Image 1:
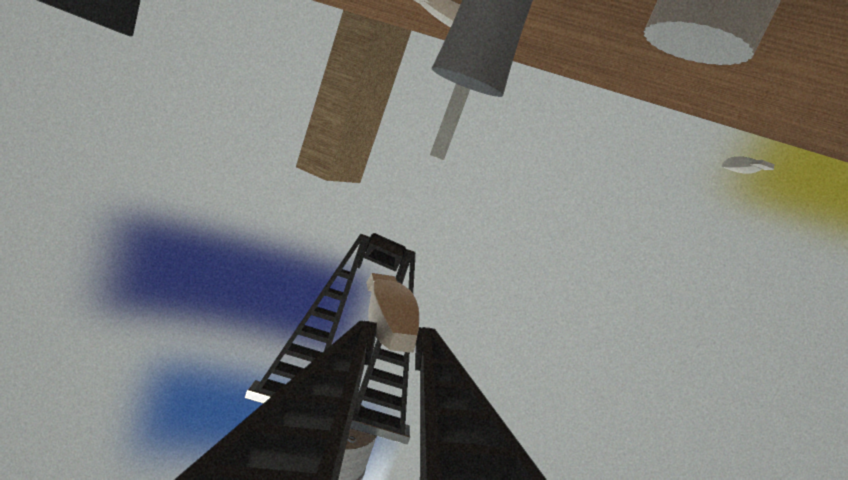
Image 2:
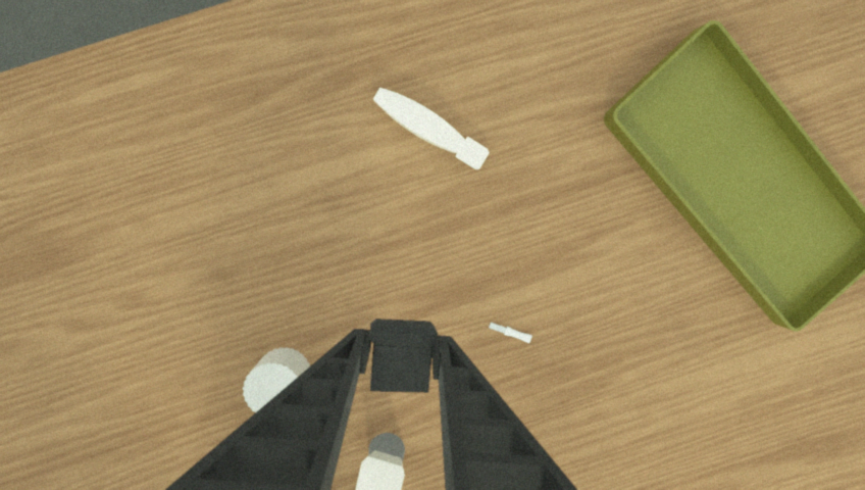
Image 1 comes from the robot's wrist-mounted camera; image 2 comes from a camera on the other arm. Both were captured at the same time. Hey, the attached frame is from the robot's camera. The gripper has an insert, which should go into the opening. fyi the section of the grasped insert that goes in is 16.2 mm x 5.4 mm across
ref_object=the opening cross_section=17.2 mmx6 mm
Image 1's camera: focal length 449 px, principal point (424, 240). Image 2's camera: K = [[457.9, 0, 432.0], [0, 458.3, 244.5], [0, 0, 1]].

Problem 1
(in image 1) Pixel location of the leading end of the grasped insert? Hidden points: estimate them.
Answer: (381, 278)

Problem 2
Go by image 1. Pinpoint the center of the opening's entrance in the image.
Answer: (383, 257)

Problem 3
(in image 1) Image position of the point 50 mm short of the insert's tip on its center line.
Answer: (391, 308)

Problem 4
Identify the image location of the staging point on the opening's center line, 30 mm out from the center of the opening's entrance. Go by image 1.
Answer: (378, 272)

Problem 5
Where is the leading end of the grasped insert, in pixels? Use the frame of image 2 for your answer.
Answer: (386, 457)

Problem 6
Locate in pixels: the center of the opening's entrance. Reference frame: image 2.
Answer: (399, 386)

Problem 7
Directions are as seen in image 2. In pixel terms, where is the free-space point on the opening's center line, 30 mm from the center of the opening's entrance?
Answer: (393, 462)

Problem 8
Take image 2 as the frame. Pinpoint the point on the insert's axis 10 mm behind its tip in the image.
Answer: (380, 480)

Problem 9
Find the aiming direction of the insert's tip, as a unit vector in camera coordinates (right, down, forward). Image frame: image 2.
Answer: [0.23, -0.95, -0.21]

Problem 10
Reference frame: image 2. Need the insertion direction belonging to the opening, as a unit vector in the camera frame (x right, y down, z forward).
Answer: [0.08, -0.99, -0.11]

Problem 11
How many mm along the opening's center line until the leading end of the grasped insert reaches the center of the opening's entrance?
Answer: 26 mm

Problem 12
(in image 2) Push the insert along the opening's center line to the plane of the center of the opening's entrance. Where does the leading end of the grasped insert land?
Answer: (391, 389)

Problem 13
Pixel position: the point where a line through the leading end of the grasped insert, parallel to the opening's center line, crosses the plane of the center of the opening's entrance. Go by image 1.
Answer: (385, 264)

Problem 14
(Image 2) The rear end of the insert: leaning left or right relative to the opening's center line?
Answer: left

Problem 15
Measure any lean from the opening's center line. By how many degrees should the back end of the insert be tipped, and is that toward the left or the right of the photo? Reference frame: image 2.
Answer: 8°, toward the right.

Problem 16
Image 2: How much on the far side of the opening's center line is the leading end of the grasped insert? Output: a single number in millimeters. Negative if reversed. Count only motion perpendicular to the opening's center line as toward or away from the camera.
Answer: -4

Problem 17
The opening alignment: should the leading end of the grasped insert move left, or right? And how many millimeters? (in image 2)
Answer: right, 3 mm

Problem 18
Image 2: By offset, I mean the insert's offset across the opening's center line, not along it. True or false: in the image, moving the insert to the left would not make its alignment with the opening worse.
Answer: False

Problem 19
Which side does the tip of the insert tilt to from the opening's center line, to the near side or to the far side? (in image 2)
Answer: near side

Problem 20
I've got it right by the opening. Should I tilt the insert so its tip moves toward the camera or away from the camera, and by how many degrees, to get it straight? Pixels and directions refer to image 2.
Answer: Tip away from the camera, 6°

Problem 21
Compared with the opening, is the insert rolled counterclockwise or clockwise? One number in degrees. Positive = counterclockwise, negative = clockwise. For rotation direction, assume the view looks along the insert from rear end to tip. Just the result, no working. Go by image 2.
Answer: 14

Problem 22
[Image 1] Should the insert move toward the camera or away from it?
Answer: toward

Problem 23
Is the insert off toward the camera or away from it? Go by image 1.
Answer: away
